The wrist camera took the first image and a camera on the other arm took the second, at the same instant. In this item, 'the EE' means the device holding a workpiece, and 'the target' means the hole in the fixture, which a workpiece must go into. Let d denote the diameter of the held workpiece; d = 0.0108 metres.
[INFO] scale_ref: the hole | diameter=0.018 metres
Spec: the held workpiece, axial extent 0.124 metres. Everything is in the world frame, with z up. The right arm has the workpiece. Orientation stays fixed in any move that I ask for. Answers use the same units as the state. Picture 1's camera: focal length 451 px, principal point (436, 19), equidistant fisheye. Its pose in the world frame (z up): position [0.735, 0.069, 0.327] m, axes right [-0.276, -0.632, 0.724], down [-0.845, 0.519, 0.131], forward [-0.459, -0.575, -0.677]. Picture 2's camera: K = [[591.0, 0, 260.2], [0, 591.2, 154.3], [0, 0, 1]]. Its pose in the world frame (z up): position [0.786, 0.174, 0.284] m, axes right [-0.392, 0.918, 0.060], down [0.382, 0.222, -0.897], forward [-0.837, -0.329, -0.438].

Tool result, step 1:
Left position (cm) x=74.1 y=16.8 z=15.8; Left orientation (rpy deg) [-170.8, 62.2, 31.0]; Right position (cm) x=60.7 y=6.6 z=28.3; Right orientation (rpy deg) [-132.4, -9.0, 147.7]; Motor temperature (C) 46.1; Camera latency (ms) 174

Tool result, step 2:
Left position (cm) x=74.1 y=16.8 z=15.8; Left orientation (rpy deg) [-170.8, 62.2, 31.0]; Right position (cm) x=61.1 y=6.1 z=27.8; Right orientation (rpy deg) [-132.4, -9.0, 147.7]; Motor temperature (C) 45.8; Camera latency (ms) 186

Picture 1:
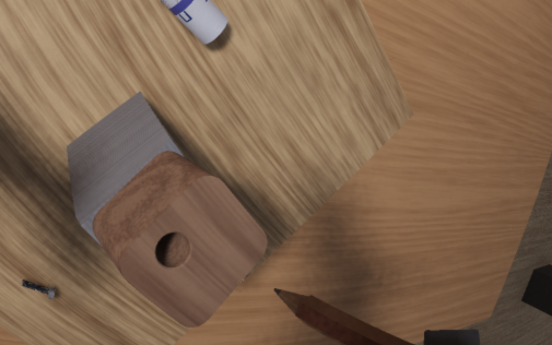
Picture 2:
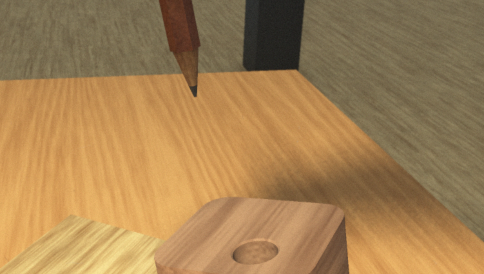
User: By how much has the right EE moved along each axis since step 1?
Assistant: x=0.4 y=-0.5 z=-0.5

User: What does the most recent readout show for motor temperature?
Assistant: 45.8 C

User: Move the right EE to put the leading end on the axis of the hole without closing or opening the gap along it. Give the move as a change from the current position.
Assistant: x=-0.1 y=1.4 z=0.3

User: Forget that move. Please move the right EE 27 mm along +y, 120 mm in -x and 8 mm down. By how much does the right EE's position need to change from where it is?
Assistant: x=-12.0 y=2.7 z=-0.8
